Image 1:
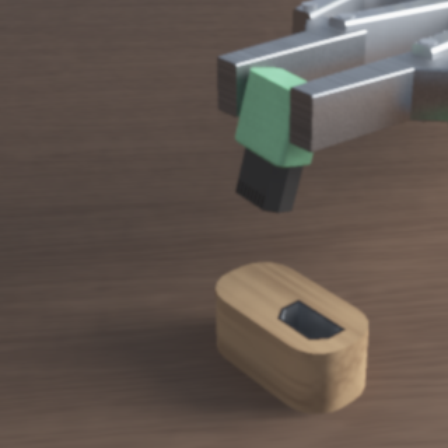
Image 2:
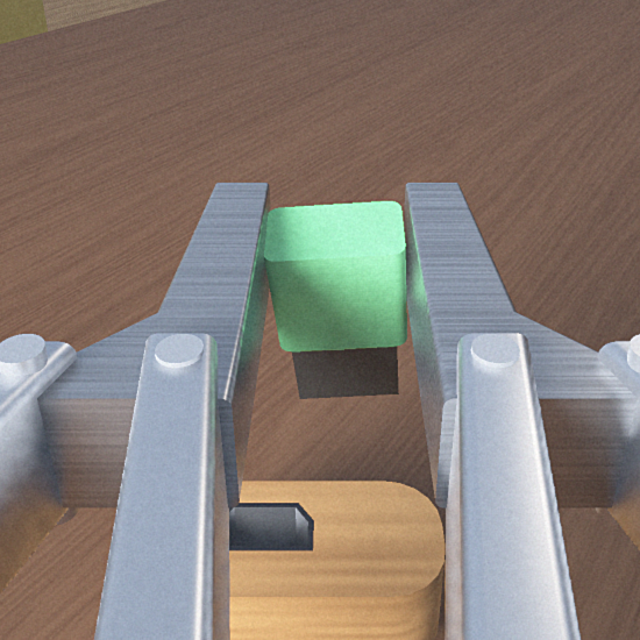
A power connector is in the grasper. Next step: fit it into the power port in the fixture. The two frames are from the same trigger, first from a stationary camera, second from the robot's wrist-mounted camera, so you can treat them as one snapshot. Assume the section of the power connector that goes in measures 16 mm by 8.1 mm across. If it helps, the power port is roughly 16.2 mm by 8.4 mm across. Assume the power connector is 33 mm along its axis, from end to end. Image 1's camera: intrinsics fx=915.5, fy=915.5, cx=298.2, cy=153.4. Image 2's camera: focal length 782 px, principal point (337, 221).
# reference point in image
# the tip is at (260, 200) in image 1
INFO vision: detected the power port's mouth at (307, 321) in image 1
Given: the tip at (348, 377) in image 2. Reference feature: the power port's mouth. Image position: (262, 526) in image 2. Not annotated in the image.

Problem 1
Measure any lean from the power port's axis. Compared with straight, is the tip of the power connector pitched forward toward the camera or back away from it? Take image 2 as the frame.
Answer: The tip is pitched back away from the camera.
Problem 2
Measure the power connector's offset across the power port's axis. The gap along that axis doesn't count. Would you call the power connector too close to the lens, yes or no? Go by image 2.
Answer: No
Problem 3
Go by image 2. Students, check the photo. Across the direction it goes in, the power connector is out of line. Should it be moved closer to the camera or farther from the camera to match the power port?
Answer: Closer
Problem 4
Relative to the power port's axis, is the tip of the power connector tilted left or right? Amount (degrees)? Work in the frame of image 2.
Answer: 5 degrees right
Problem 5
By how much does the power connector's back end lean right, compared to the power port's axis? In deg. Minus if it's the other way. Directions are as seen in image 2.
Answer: -5
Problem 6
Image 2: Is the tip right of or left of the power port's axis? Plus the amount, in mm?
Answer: 15.5 mm right
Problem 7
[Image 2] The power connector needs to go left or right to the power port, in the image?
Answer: Left
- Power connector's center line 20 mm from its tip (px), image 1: (277, 128)
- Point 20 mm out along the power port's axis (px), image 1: (309, 256)
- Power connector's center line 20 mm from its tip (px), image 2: (340, 293)
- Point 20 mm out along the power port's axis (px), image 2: (257, 443)
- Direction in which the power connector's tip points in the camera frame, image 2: [0.07, 0.75, 0.65]
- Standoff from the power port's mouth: 31.1 mm
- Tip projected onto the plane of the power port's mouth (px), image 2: (347, 510)
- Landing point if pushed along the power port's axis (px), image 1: (259, 301)
